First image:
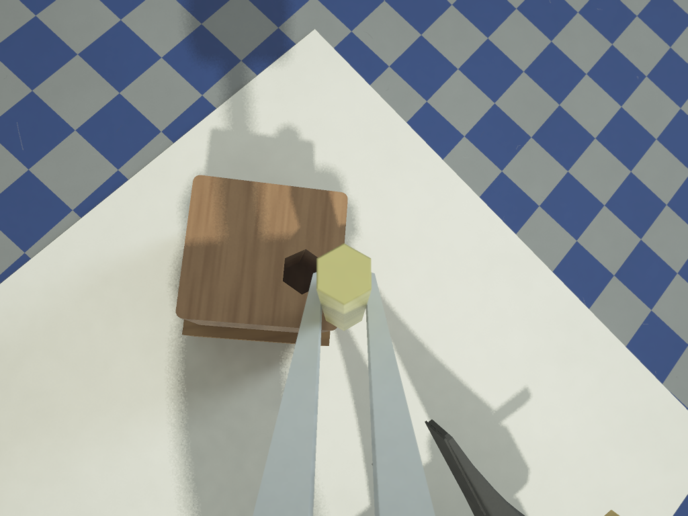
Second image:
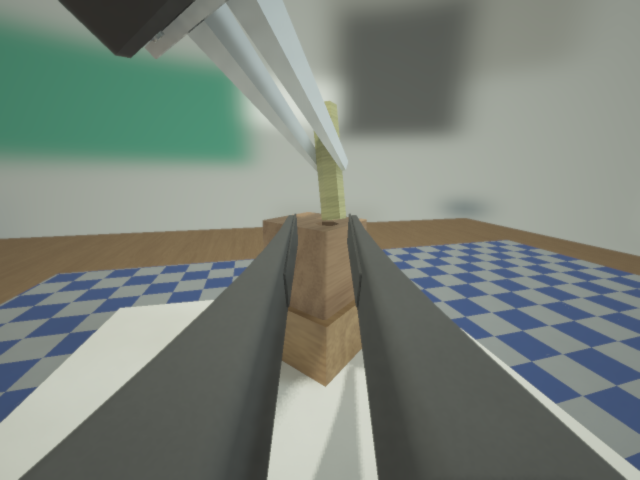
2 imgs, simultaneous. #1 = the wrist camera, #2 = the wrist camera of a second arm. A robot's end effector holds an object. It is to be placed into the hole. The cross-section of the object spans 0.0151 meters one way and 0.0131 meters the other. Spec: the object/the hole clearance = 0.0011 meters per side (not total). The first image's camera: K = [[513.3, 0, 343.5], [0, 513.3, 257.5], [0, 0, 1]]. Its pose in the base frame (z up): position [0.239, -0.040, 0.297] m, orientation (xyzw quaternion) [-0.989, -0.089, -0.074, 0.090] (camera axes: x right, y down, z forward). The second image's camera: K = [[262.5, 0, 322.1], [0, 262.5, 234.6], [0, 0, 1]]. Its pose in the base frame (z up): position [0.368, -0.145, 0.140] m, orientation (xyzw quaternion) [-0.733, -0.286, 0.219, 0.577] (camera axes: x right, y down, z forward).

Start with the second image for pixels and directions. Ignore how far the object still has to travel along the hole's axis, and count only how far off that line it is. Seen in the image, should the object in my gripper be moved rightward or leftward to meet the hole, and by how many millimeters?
Leftward, 5 mm
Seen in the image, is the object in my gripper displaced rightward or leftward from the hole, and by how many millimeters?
Rightward, 5 mm
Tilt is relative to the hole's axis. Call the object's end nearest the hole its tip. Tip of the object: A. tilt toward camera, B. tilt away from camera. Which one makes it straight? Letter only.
B
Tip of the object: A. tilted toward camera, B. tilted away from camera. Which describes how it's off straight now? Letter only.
A
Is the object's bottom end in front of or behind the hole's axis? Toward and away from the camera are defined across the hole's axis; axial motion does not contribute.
in front
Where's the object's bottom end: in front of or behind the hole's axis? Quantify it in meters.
in front, 0.020 m
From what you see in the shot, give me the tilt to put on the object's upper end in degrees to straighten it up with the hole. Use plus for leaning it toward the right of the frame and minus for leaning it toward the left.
6°
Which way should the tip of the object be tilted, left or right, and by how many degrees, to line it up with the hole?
Left, 6 degrees
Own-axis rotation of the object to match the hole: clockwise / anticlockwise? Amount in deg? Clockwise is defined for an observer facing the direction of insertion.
clockwise, 4°
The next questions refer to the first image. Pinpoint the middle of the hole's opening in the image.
[303, 271]
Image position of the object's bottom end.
[343, 310]
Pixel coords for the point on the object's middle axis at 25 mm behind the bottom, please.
[343, 300]
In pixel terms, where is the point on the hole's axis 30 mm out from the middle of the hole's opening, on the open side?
[311, 258]
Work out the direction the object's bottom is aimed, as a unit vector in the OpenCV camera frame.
[0.00, 0.23, 0.97]
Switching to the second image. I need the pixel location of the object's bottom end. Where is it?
[334, 219]
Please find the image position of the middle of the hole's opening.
[327, 223]
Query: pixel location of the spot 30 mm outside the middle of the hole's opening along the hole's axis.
[327, 179]
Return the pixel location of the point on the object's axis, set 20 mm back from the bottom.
[331, 186]
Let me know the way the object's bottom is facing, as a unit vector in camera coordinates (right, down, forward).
[0.09, 0.99, 0.10]
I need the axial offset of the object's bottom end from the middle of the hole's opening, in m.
0.007 m
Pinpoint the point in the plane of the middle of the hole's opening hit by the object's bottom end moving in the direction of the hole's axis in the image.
[333, 229]
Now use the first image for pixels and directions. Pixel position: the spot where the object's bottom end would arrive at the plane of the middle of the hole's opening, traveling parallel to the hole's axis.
[341, 311]
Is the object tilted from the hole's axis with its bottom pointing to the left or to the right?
right
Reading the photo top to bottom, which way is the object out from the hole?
Toward the bottom
